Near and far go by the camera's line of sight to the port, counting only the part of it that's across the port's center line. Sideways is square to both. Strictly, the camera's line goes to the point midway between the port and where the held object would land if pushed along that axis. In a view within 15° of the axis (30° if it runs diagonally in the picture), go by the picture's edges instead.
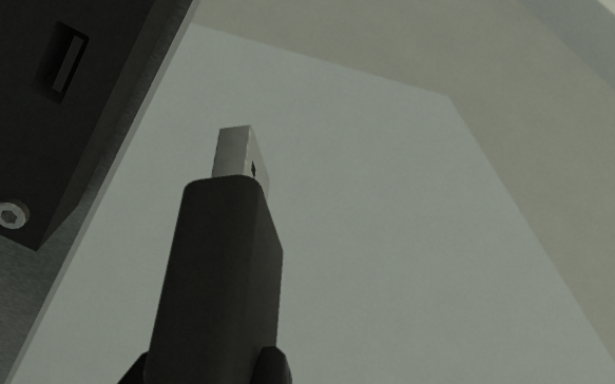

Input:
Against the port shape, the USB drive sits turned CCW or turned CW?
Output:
CCW

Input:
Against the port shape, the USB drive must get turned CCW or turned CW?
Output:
CW

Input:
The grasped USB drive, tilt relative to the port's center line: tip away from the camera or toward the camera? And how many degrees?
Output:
toward, 7 degrees

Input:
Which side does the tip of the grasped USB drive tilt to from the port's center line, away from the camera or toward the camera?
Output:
toward

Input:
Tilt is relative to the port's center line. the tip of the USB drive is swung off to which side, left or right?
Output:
left

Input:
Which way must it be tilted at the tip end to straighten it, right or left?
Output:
right

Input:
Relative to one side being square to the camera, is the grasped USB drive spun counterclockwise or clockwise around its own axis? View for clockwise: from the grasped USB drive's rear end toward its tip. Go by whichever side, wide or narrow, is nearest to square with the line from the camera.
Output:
counterclockwise

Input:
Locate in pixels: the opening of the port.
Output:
(58, 63)

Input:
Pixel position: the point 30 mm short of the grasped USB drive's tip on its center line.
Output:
(218, 347)

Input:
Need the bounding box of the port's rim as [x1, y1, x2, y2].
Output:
[27, 19, 90, 105]

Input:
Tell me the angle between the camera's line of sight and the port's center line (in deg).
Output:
37 degrees

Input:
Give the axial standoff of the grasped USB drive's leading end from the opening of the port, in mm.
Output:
2.1 mm

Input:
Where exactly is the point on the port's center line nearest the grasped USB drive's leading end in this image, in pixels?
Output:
(50, 69)

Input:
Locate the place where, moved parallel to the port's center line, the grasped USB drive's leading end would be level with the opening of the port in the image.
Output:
(249, 147)
